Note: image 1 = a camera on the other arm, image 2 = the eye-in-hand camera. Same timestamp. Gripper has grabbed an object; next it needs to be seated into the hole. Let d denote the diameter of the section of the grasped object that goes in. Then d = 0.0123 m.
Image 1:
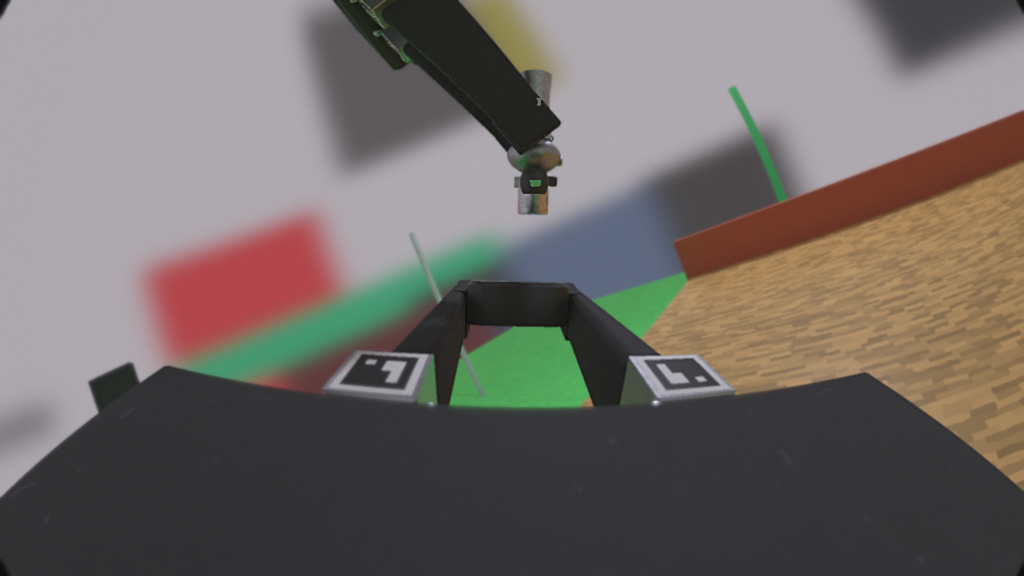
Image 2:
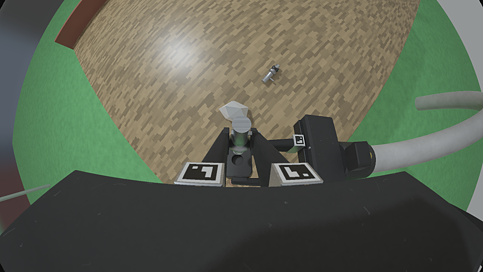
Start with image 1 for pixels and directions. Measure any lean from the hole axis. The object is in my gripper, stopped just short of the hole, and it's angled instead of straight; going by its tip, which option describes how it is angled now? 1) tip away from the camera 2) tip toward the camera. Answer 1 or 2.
1

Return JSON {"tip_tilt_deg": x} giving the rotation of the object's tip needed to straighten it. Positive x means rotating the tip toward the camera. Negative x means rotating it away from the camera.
{"tip_tilt_deg": 7.2}

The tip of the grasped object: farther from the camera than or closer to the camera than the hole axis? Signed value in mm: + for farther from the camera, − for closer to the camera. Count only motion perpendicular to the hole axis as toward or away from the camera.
-3

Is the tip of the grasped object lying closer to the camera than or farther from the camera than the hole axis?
Closer
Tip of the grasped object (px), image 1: [532, 214]
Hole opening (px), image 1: [522, 281]
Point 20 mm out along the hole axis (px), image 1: [523, 232]
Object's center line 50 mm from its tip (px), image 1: [535, 96]
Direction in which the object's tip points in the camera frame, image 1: [-0.02, 0.99, 0.16]
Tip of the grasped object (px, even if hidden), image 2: [238, 149]
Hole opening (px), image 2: [237, 159]
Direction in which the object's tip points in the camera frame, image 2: [-0.06, 0.39, 0.92]
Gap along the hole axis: 27 mm
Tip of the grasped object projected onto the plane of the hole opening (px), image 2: [240, 156]
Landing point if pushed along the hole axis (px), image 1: [531, 282]
